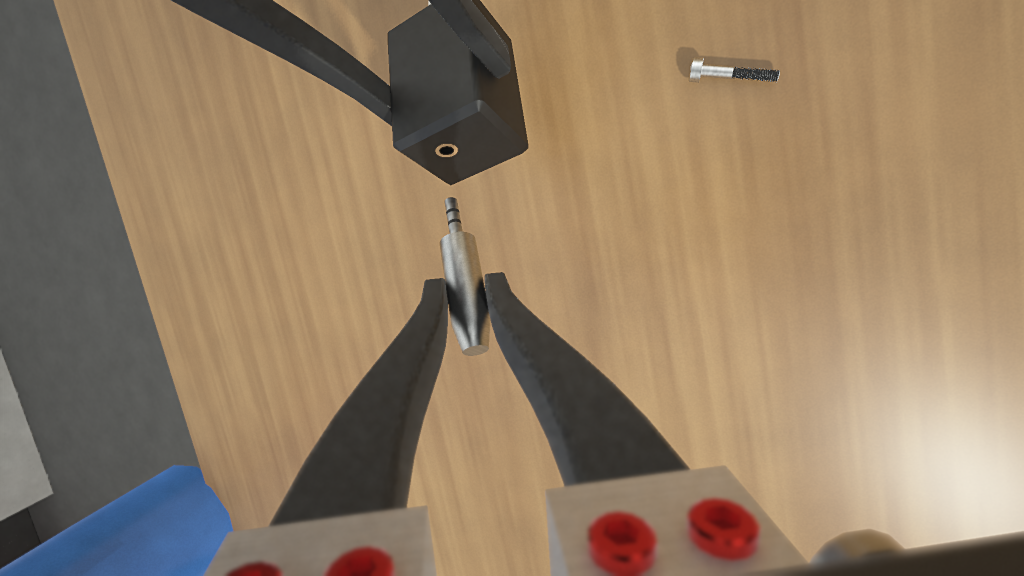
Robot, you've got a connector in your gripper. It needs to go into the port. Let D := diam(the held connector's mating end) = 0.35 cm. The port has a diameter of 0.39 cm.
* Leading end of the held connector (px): (450, 199)
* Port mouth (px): (446, 150)
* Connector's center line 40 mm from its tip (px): (472, 333)
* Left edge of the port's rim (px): (439, 151)
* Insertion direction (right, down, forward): [-0.12, -0.93, 0.35]
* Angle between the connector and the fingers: 46 degrees
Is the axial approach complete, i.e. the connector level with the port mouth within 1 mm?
No
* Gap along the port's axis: 0.89 cm
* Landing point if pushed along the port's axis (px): (448, 172)
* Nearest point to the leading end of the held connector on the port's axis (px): (449, 179)
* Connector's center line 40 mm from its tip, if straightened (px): (464, 342)
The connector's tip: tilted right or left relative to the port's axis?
Left
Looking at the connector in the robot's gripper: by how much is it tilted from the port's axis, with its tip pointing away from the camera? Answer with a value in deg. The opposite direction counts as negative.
8
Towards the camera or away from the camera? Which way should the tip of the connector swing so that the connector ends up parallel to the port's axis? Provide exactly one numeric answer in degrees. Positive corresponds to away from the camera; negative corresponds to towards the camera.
-8
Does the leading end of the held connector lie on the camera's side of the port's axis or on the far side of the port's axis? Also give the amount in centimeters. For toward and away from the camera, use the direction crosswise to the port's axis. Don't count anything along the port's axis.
Far side, 1.00 cm
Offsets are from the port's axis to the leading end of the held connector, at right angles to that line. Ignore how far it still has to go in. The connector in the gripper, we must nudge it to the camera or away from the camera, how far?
To the camera, 10.0 mm.
